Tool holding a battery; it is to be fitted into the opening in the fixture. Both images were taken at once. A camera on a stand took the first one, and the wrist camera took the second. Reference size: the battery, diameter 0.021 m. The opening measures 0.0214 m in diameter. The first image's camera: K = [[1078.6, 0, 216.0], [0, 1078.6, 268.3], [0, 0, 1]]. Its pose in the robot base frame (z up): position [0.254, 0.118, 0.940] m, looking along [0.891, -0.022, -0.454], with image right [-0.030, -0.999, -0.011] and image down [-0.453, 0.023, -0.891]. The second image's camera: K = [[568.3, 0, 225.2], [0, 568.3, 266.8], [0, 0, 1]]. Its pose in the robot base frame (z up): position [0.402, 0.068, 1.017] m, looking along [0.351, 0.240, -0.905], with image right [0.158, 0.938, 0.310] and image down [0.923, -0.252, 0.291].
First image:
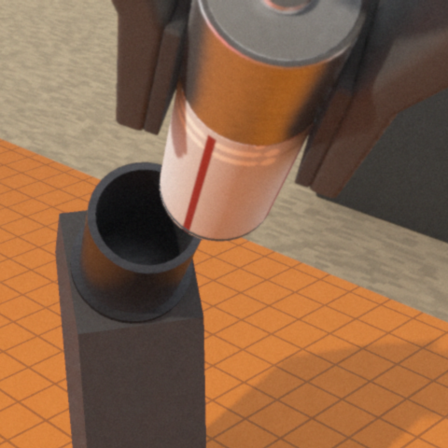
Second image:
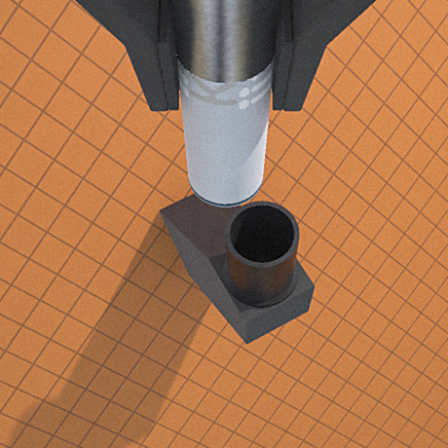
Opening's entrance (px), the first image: (146, 216)
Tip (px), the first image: (217, 187)
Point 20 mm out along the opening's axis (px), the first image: (158, 180)
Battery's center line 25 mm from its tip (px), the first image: (235, 133)
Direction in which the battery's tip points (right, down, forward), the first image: [-0.11, 0.27, 0.96]
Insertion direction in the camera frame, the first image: [-0.17, 0.31, 0.94]
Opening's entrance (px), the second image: (262, 233)
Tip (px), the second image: (225, 176)
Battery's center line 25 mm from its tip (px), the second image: (225, 115)
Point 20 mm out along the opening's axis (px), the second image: (262, 202)
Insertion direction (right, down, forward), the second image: [0.04, 0.40, 0.91]
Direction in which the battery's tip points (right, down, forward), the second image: [0.00, 0.46, 0.89]
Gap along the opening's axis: 0.031 m
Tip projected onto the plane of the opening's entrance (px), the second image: (229, 228)
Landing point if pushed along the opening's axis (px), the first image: (191, 243)
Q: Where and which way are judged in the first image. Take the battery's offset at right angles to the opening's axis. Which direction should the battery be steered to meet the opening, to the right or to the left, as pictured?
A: It should be steered to the left.
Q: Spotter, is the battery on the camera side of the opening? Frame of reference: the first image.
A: Yes
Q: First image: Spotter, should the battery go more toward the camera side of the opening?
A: No
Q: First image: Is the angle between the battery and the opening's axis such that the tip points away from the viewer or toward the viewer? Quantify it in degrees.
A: 3° away
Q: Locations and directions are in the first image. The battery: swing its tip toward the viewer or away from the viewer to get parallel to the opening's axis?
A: Toward
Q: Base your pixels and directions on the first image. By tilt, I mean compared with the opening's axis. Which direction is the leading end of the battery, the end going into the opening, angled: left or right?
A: right
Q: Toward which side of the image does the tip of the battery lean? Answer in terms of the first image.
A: Right
